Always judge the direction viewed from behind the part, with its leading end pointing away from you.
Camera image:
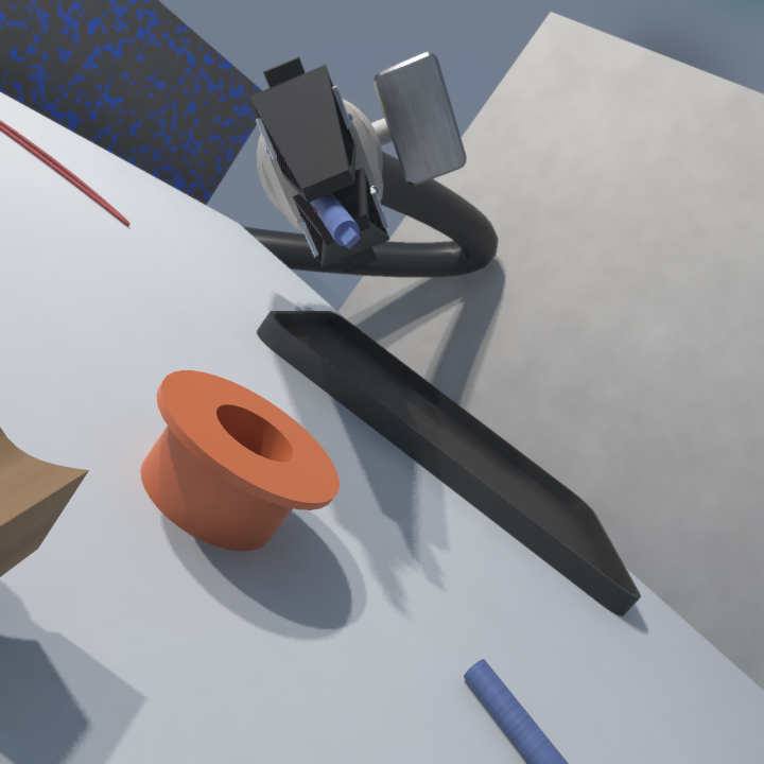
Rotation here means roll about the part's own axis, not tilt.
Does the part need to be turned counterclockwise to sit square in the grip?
yes
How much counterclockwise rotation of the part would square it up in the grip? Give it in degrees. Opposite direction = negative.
23
